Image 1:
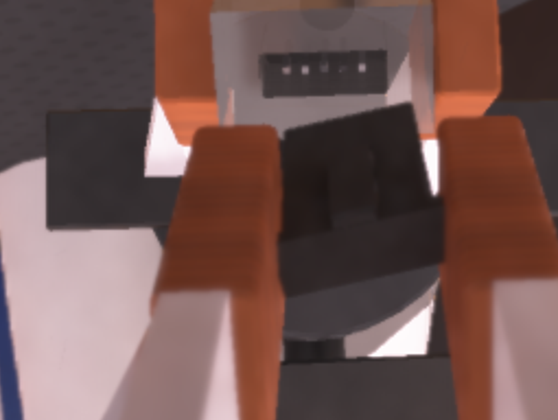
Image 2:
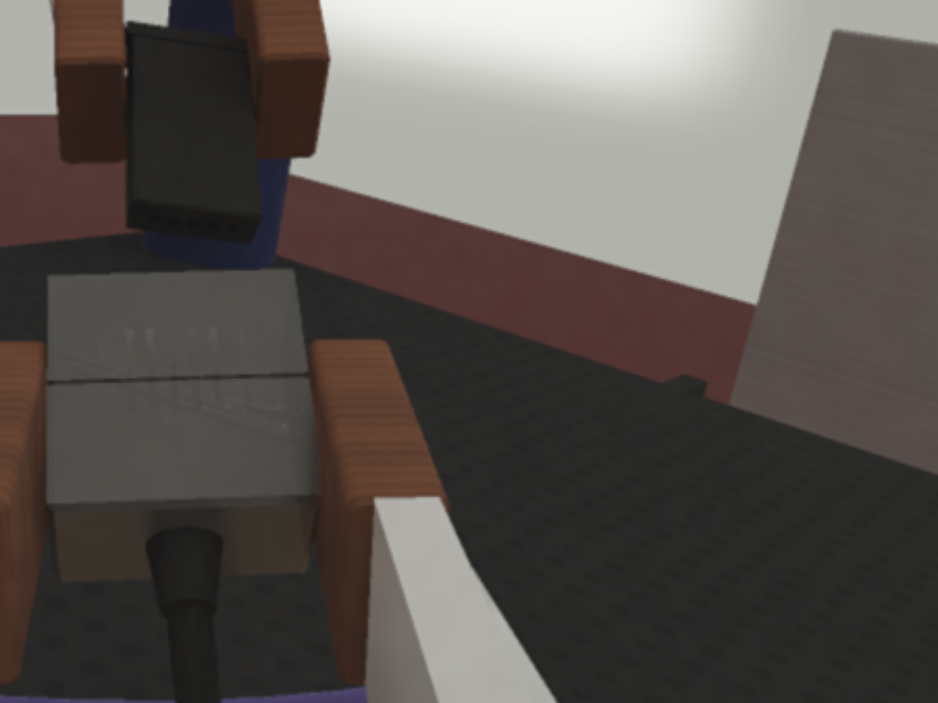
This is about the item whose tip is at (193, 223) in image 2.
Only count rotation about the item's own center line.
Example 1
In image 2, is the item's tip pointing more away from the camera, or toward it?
Toward

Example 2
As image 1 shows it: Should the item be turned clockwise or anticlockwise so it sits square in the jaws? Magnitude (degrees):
11° clockwise

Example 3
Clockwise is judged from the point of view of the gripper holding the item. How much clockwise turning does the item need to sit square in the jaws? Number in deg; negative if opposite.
11
